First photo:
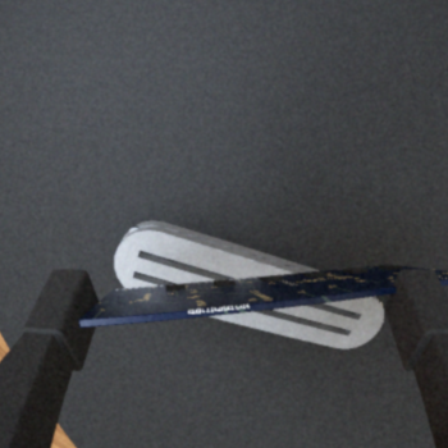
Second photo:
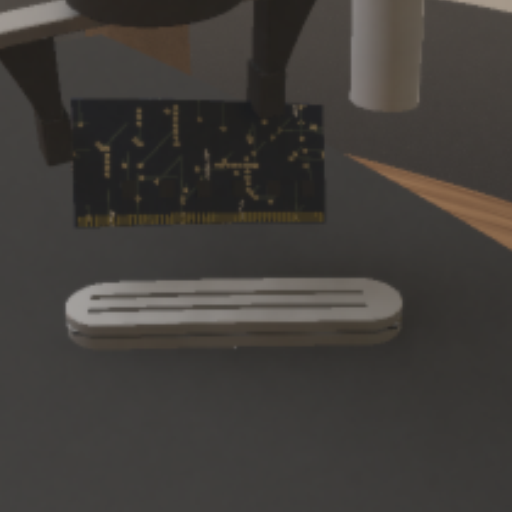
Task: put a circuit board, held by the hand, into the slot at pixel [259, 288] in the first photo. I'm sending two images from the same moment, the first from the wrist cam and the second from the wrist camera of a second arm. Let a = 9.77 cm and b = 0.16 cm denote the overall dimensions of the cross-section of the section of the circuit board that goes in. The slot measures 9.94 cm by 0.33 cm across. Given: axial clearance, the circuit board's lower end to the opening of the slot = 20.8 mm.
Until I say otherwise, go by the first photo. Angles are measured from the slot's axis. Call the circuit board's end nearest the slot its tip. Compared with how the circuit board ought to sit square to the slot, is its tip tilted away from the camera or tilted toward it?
Away from the camera

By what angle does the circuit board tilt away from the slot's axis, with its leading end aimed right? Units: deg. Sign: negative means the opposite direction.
-13

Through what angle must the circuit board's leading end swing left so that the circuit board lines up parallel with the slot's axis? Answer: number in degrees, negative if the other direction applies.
-13

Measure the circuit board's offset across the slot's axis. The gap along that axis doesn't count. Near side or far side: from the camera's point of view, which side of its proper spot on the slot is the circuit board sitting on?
Near side

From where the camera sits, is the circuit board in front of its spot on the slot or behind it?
in front

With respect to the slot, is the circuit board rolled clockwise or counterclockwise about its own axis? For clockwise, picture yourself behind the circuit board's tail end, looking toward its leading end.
Counterclockwise
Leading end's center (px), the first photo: (263, 278)
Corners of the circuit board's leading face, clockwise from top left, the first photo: (120, 288), (382, 264), (382, 269), (121, 293)
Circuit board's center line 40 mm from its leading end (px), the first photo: (311, 295)
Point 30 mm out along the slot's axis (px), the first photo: (268, 336)
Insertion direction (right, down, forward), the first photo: [-0.06, -0.48, 0.87]
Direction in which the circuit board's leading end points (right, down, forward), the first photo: [-0.21, -0.07, 0.98]
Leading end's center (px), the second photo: (206, 224)
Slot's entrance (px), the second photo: (227, 293)
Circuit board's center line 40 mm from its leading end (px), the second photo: (202, 116)
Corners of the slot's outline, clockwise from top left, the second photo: (94, 295), (359, 289), (360, 294), (93, 299)
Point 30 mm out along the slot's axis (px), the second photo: (225, 218)
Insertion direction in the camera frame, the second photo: [0.06, 0.77, 0.64]
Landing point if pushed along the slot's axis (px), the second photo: (207, 273)
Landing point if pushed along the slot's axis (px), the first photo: (257, 250)
